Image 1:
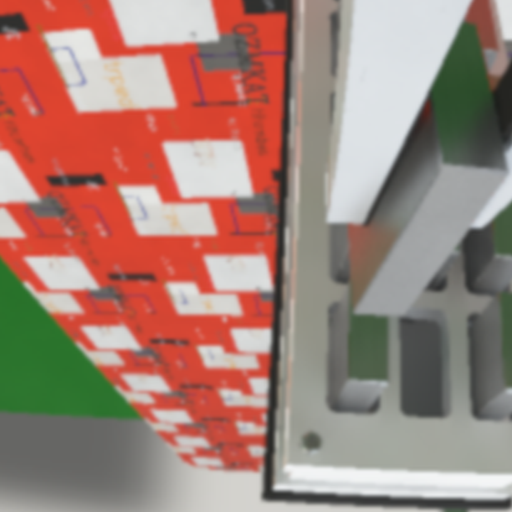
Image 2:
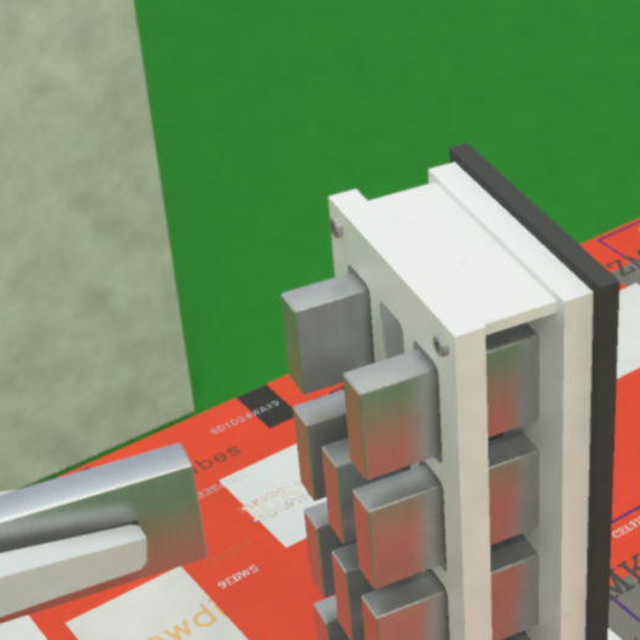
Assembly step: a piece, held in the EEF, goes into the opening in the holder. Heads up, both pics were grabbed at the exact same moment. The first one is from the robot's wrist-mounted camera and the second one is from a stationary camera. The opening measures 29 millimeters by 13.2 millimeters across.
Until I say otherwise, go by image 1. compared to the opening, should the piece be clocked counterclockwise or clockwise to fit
clockwise
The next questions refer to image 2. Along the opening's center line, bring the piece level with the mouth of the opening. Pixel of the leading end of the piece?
(441, 415)
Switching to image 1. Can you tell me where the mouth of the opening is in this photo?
(425, 361)
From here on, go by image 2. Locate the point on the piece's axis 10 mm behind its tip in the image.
(148, 514)
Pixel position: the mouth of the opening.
(393, 361)
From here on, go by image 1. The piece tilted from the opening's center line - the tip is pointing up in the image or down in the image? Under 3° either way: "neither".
neither
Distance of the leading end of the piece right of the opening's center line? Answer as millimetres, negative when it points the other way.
-25.3
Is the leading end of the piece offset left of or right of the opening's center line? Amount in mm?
25.3 mm left
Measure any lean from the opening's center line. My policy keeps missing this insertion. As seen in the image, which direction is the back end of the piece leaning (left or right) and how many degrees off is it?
Right, 3 degrees
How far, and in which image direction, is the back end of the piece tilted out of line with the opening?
3° to the right
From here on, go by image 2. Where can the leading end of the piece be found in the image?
(194, 500)
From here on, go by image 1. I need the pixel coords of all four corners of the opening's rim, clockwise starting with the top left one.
(399, 306), (448, 310), (451, 419), (399, 416)
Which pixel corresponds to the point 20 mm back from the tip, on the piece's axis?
(406, 190)
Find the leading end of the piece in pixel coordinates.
(373, 249)
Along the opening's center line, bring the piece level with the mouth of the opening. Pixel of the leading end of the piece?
(325, 358)
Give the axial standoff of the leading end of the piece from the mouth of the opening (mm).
58.1
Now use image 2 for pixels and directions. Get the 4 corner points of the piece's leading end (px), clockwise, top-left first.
(180, 441), (193, 464), (208, 558), (196, 534)
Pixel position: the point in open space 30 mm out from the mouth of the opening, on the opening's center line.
(274, 400)
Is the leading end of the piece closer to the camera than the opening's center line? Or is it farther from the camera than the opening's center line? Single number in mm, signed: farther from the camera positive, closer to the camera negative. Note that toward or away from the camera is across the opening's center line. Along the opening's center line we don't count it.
-20.2
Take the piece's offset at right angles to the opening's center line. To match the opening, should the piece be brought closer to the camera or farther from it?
Farther
